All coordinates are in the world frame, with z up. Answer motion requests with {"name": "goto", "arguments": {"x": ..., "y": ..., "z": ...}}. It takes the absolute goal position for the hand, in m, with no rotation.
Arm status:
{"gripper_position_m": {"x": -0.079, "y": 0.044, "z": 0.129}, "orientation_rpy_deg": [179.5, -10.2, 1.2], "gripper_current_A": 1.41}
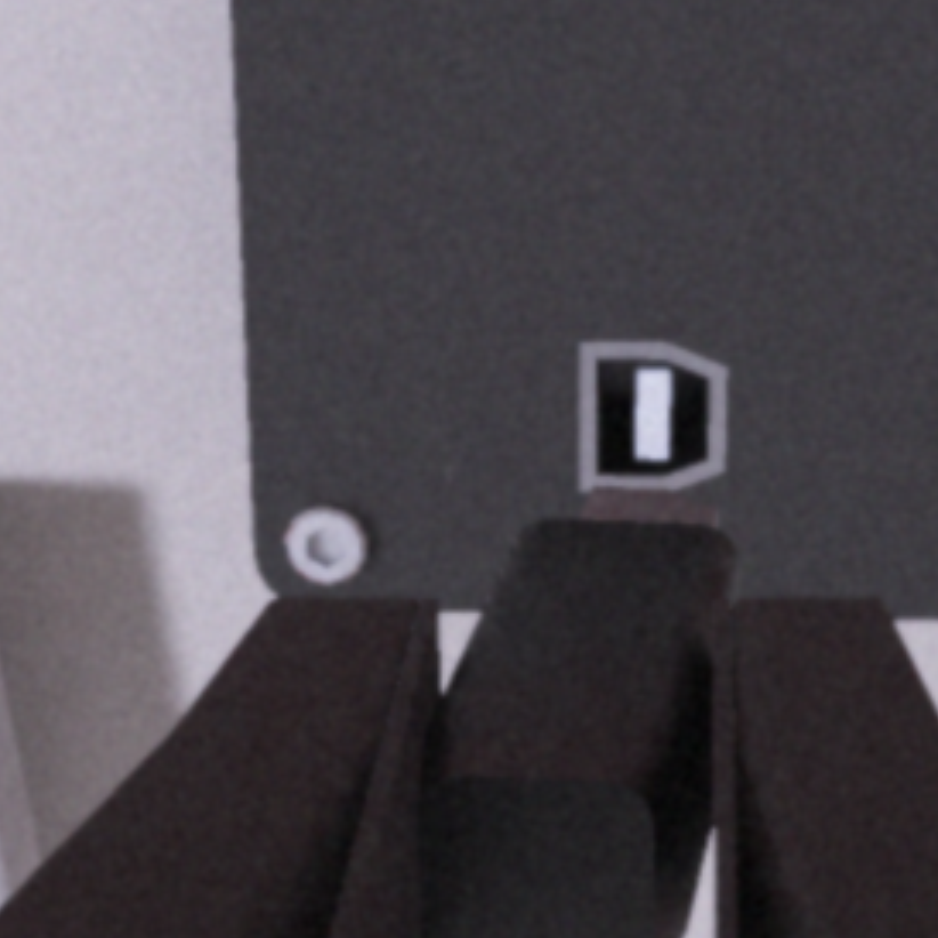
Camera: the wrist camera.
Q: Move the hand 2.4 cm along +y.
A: {"name": "goto", "arguments": {"x": -0.079, "y": 0.068, "z": 0.129}}

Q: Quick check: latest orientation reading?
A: [179.5, -10.2, 1.2]
